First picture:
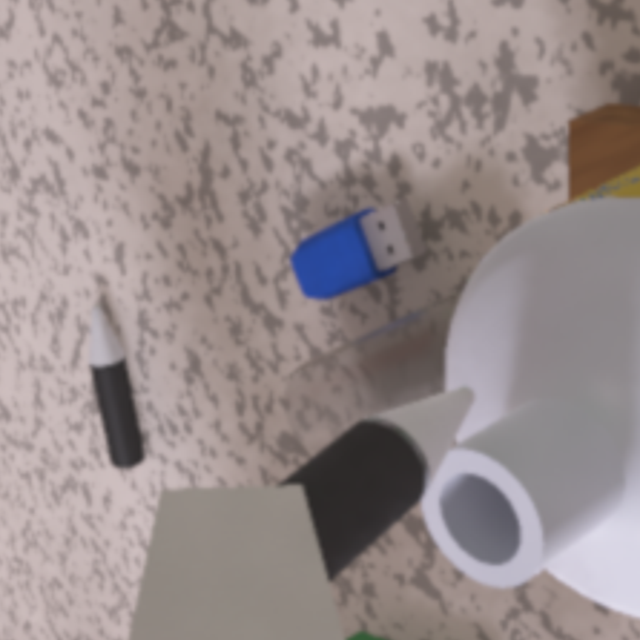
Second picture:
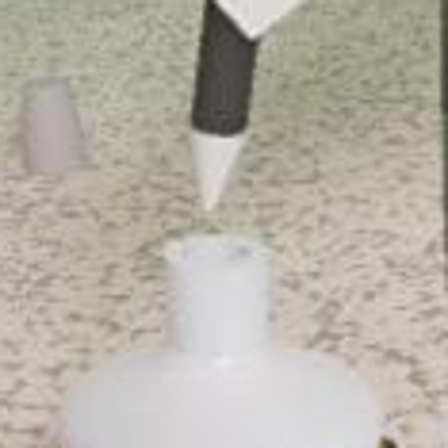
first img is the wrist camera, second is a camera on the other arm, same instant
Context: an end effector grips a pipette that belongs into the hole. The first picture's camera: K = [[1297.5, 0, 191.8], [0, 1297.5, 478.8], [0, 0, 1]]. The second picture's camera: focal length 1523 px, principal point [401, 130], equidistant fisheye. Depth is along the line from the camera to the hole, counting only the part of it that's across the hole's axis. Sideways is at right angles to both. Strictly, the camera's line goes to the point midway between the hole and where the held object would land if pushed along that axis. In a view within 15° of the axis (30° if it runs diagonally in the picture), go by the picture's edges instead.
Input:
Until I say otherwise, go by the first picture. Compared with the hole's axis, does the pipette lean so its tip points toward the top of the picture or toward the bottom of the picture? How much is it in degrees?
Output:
Up, 7 degrees
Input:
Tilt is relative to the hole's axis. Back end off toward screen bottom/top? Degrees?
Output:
Toward screen bottom, 7°
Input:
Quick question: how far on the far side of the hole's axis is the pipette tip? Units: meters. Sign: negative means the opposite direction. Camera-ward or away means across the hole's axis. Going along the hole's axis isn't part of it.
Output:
-0.0132
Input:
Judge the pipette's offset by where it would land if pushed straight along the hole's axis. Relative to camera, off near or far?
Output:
Near
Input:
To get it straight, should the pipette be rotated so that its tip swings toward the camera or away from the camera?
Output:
Toward the camera
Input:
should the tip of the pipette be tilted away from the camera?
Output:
no
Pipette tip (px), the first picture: [467, 395]
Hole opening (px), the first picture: [479, 519]
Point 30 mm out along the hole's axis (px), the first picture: [320, 623]
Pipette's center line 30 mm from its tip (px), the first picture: [320, 518]
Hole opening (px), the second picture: [215, 251]
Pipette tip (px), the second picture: [208, 208]
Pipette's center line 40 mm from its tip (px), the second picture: [232, 18]
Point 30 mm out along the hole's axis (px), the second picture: [214, 99]
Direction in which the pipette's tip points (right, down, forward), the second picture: [-0.15, 0.94, 0.29]
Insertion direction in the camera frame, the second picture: [-0.03, 0.97, 0.25]
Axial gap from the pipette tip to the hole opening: 0.0026 m
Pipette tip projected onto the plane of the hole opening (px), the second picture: [208, 220]
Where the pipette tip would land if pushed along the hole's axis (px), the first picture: [480, 387]
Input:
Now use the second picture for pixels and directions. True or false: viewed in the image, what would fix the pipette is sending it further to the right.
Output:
True
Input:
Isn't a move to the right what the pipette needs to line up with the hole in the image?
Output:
Yes
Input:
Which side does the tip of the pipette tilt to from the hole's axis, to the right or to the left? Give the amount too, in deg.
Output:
Left, 7 degrees
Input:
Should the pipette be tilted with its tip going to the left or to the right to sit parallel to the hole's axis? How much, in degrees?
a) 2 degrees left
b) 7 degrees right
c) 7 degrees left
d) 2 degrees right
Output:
b
